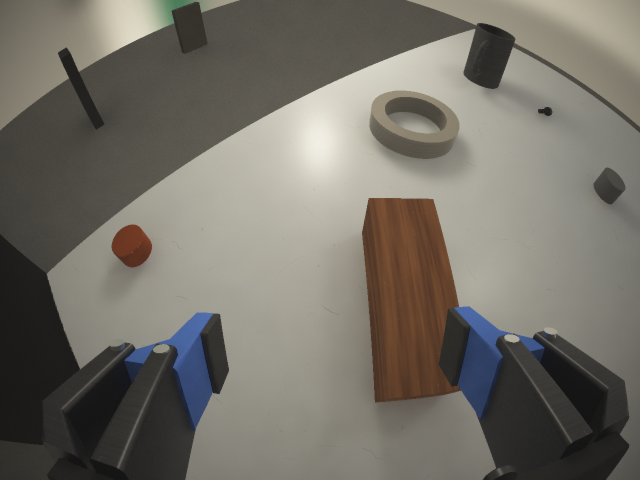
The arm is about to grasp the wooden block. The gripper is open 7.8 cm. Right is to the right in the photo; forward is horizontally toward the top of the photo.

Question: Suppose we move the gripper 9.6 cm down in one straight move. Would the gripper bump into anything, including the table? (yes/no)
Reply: yes

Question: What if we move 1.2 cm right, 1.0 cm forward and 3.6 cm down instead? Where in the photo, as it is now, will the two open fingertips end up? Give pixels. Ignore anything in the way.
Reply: (273, 341) and (436, 334)

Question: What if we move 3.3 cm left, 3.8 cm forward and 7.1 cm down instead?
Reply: (213, 308) and (339, 309)

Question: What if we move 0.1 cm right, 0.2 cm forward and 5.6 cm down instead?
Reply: (258, 365) and (407, 361)

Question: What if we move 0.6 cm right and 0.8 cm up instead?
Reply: (236, 338) and (467, 329)
